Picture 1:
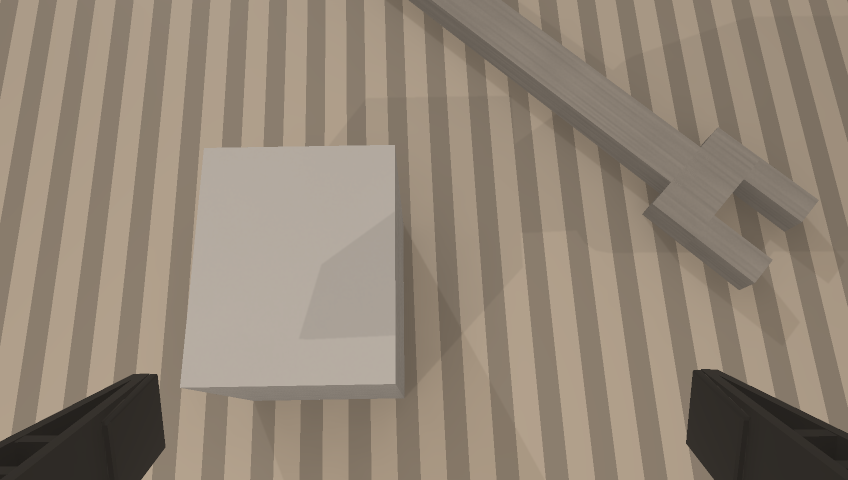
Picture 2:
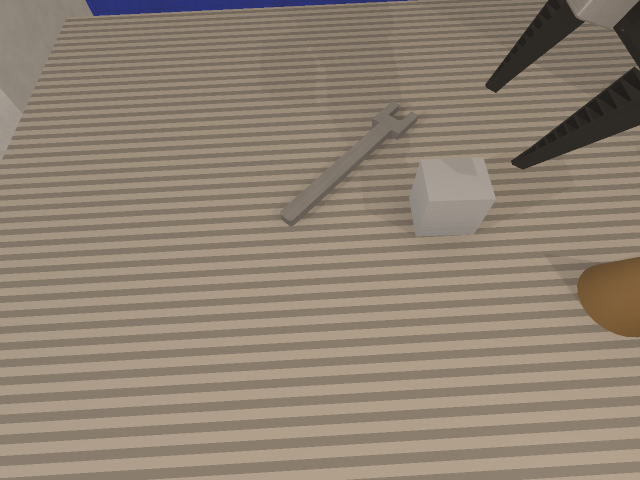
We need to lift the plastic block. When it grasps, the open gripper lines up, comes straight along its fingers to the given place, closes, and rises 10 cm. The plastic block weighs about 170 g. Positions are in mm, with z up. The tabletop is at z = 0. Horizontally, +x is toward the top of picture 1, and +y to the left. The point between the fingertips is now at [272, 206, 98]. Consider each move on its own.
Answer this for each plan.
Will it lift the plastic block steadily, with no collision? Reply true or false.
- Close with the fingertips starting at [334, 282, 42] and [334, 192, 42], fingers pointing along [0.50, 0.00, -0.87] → true
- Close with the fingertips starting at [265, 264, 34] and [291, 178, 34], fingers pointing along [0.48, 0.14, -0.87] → false
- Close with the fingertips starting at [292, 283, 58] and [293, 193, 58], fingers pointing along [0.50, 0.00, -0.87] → true
